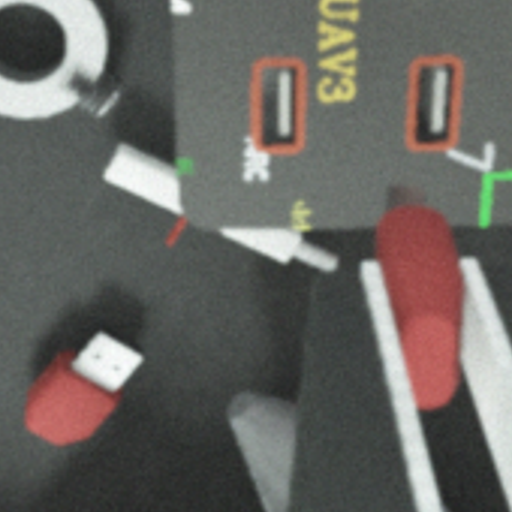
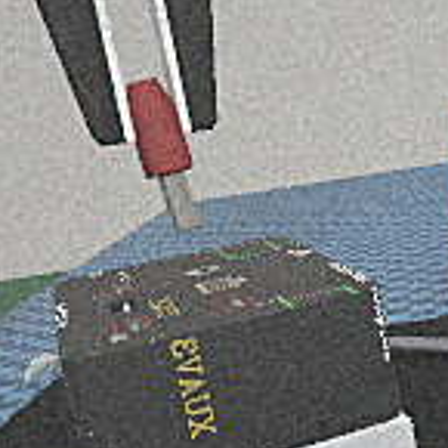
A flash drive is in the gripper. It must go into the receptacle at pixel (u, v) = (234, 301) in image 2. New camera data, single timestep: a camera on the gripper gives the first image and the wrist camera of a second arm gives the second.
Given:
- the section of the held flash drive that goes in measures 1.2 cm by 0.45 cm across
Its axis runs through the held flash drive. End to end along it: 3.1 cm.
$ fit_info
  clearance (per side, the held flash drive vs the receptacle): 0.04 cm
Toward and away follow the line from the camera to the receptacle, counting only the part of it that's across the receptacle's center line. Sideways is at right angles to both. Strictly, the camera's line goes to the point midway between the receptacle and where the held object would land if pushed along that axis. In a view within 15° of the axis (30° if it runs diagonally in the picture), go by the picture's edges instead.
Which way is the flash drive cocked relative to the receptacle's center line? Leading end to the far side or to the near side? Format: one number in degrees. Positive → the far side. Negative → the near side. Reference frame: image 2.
-4
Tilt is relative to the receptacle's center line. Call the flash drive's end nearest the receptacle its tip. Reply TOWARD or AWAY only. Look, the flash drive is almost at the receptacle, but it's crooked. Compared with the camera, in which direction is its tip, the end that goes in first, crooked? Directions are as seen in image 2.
TOWARD
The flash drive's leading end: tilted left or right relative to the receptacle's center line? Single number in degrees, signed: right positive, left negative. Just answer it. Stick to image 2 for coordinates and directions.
5
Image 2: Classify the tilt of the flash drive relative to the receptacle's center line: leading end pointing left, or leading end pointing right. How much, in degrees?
5 degrees right
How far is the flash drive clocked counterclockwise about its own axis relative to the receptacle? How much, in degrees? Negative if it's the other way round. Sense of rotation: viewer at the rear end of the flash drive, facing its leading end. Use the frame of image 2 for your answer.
0
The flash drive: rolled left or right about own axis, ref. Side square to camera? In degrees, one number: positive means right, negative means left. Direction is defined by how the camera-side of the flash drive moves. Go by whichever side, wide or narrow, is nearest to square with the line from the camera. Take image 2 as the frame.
6
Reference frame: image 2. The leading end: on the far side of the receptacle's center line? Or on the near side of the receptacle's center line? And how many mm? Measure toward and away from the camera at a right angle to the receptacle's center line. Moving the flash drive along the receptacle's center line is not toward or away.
9.1 mm to the near side
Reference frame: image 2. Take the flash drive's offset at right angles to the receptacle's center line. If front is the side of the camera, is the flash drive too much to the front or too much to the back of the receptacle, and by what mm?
Too much to the front, 9.1 mm.
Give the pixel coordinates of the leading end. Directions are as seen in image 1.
x=402, y=226
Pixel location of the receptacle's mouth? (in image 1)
x=434, y=104
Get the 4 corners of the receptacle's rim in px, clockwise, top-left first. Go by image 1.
x=418, y=64, x=454, y=63, x=449, y=143, x=413, y=144
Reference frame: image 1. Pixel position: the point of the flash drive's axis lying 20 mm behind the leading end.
x=417, y=305
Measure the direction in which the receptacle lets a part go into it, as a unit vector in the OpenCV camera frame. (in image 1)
[-0.06, -0.37, 0.93]
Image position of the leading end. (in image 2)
x=187, y=228
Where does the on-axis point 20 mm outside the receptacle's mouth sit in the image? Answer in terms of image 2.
x=216, y=215
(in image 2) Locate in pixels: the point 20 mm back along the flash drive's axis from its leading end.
x=158, y=136
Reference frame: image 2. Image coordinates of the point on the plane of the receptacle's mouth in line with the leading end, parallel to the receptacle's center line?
x=206, y=315
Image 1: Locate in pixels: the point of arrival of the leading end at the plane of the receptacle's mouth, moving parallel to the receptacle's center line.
x=380, y=156
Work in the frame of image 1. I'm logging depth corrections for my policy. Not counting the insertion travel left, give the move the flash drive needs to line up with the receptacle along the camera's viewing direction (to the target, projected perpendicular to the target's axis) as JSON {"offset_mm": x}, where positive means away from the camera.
{"offset_mm": -5.1}
